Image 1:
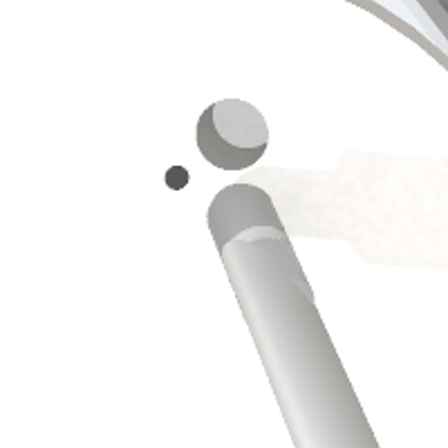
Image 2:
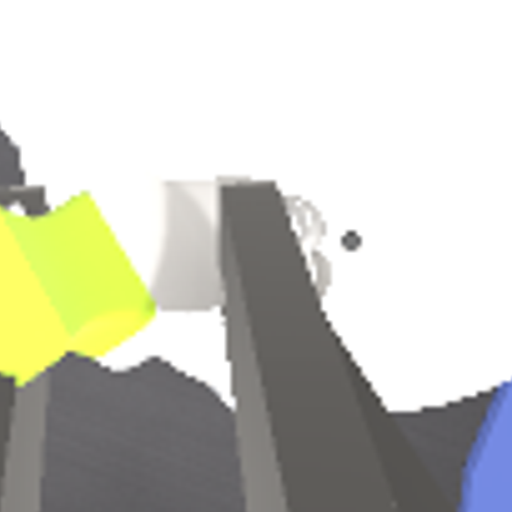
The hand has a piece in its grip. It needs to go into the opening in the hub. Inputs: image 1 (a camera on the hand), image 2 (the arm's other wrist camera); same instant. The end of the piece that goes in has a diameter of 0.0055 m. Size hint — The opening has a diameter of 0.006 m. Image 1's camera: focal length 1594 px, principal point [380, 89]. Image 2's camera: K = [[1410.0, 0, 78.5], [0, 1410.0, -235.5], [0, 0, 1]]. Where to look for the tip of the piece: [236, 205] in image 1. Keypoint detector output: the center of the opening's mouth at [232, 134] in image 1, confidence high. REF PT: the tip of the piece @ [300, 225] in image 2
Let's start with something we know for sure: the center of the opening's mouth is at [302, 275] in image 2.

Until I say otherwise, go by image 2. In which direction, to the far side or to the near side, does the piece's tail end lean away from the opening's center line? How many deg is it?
Near side, 27 deg
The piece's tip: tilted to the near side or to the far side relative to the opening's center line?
Far side
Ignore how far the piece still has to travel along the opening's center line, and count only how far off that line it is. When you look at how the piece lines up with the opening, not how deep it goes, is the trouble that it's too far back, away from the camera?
No
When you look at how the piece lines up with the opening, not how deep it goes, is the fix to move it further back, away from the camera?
Yes
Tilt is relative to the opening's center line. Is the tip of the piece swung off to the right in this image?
Yes.
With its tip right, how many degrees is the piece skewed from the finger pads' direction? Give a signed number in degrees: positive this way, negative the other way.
+18
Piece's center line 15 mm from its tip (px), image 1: [282, 315]
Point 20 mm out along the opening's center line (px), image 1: [198, 180]
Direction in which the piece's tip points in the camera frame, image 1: [-0.30, -0.48, 0.82]
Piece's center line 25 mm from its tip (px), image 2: [235, 240]
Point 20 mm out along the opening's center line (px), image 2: [334, 395]
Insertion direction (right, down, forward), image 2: [0.02, -0.13, 0.99]
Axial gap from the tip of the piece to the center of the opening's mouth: 1.2 mm
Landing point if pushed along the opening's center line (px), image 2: [298, 219]
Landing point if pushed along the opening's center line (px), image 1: [238, 202]
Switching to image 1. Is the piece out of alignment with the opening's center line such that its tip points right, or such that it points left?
Left
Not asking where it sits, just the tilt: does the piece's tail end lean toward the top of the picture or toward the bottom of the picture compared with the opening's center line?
Down
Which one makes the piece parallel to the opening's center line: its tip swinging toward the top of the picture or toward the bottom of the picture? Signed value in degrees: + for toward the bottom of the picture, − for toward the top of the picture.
+22
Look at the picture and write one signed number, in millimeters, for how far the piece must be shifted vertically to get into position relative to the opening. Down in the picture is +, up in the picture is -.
-5.7 mm
